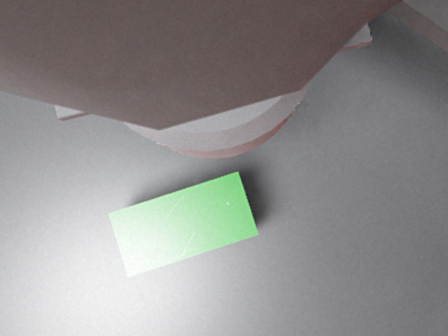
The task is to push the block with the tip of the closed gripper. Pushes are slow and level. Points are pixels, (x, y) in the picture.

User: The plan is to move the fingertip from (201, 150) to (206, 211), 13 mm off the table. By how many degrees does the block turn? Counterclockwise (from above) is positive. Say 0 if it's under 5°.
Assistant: -19
